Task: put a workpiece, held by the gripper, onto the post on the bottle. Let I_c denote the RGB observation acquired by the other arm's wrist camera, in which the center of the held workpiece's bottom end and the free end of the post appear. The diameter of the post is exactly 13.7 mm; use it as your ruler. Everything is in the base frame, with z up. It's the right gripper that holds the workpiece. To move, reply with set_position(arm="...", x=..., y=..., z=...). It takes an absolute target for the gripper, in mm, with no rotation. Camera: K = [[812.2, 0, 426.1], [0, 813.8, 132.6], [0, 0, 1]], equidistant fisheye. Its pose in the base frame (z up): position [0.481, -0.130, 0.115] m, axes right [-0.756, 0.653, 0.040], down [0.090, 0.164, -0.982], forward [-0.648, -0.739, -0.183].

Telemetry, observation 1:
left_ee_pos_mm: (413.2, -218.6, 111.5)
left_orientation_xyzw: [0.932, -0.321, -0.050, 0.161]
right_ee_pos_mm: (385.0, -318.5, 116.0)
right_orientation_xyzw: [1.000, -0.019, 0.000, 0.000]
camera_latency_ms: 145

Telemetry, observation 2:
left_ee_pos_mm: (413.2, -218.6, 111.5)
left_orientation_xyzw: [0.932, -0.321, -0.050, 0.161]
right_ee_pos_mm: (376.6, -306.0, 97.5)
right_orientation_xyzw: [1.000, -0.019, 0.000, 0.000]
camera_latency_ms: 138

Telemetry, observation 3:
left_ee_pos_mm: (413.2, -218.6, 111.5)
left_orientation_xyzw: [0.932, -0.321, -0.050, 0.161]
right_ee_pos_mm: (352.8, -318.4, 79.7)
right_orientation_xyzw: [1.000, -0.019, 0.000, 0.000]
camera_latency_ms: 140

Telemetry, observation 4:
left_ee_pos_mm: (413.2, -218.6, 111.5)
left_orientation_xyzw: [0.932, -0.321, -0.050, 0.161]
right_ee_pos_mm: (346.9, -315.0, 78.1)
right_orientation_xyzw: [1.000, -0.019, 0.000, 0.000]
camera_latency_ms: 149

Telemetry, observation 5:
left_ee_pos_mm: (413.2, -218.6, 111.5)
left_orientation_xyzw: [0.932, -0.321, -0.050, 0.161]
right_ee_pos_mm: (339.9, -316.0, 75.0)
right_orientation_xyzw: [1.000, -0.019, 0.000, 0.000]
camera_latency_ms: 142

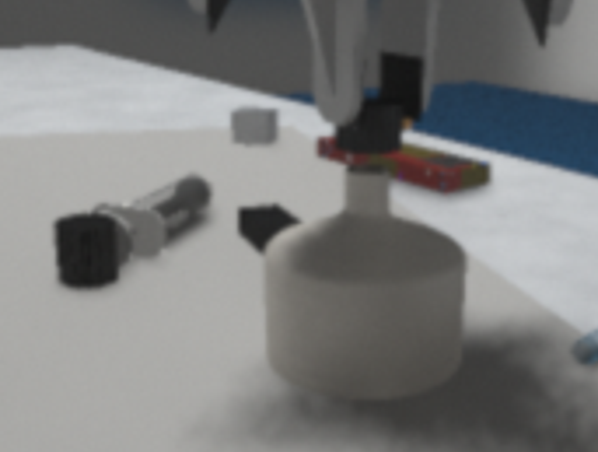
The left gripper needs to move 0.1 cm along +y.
set_position(arm="left", x=413.2, y=-217.6, z=111.5)
